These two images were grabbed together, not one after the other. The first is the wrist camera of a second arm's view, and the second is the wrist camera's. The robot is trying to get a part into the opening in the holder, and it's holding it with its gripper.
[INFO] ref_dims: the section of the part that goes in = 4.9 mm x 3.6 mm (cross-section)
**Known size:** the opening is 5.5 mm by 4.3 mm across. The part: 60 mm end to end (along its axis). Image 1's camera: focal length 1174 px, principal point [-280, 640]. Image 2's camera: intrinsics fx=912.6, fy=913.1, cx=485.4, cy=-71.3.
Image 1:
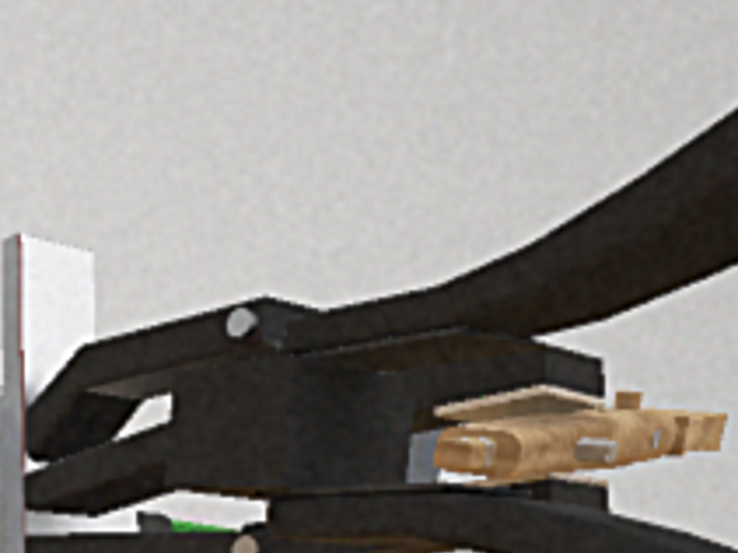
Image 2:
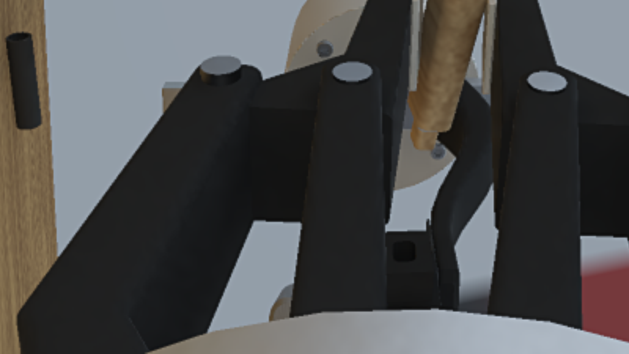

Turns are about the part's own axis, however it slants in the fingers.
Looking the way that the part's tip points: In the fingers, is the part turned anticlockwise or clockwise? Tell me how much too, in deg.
Anticlockwise, 17 deg
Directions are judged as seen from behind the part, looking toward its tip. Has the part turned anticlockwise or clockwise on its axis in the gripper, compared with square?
Anticlockwise
